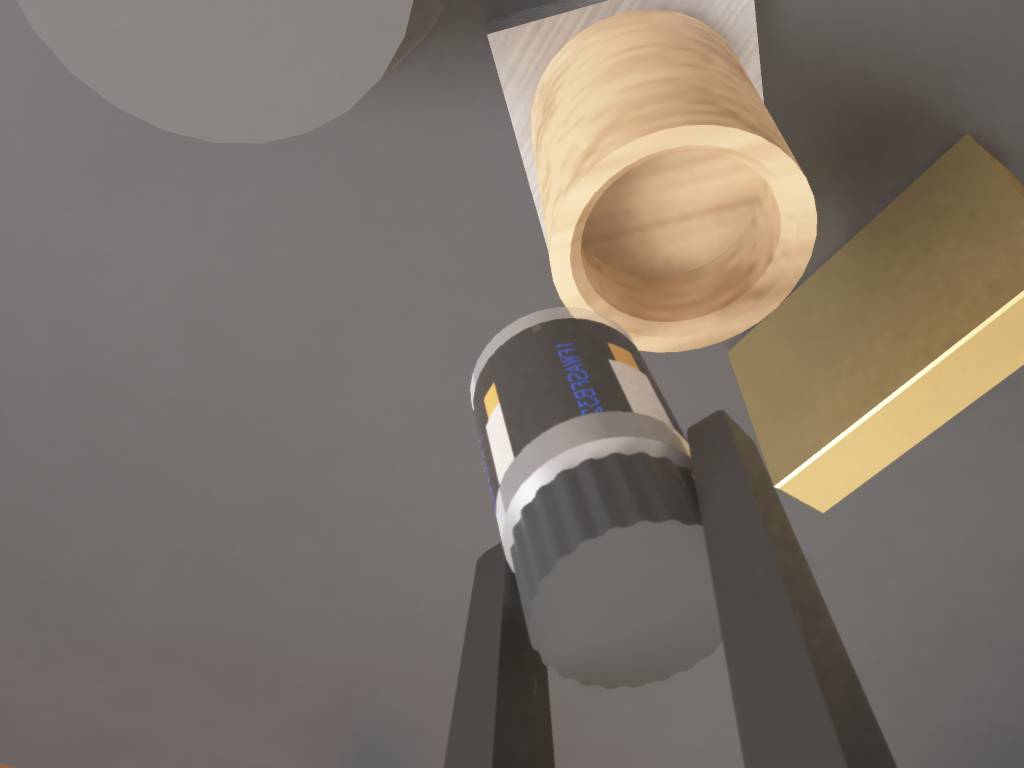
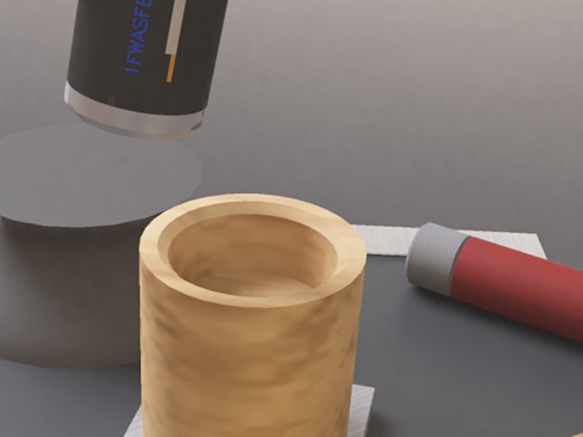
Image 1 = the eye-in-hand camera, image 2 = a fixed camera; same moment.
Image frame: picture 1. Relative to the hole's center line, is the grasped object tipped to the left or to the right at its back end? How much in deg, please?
right, 7.9 deg
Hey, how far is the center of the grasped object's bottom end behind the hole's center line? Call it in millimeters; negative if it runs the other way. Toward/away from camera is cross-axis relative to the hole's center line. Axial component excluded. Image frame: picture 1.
0.9
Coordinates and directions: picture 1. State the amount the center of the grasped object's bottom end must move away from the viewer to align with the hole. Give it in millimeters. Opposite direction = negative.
-0.9
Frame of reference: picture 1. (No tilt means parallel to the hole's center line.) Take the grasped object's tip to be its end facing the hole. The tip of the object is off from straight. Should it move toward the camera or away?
toward
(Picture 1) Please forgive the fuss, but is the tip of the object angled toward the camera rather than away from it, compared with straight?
No
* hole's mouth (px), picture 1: (682, 248)
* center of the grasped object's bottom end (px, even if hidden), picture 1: (554, 378)
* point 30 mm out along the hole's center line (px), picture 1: (721, 365)
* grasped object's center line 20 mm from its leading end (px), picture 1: (583, 455)
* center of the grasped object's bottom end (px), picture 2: (133, 118)
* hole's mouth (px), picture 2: (253, 245)
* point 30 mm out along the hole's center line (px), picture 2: (260, 101)
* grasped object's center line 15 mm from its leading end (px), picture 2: (146, 40)
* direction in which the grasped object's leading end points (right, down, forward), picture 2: [-0.22, 0.90, 0.37]
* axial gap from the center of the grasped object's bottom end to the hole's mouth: 23.7 mm
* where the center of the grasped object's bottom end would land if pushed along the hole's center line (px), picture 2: (135, 228)
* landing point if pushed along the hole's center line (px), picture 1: (542, 287)
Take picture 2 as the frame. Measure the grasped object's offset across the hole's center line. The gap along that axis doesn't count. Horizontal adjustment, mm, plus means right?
23.3 mm
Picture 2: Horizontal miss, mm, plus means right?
-23.3 mm
